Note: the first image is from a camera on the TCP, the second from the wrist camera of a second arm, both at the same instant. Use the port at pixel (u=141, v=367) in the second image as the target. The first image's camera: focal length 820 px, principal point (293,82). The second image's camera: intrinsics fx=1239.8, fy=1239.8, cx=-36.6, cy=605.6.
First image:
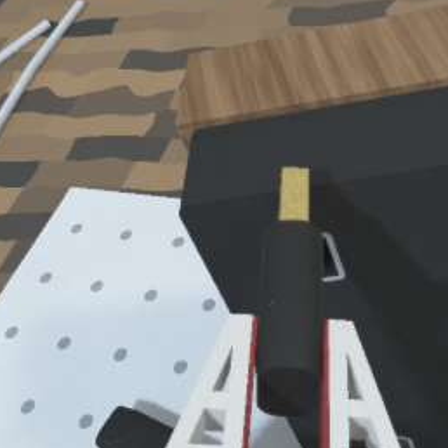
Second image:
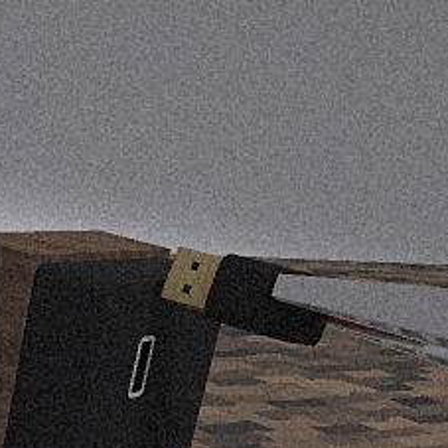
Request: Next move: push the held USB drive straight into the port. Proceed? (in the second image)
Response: No. Twist the held USB drive 18 degrees anticlockwise, as seen from its back end. Shift the held USB drive 22 mm toward the bottom of the picture and 4 mm away from the viewer. Then guide it straight in.
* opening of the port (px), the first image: (320,258)
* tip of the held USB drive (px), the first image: (293,190)
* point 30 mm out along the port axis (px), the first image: (320,408)
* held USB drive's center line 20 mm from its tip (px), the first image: (290,289)
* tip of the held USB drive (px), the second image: (172,274)
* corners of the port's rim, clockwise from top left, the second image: (142,341), (152,340), (140,391), (130,393)
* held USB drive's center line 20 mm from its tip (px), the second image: (251,295)
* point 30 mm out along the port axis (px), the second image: (256,403)
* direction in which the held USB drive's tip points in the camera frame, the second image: [-0.78, -0.37, 0.50]
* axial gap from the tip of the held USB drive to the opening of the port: 2 mm
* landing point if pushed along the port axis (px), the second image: (163,271)
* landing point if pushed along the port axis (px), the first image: (294,180)
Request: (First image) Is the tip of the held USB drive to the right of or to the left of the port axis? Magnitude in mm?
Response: left, 5 mm
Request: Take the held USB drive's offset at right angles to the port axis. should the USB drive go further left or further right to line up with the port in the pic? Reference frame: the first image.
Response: further right
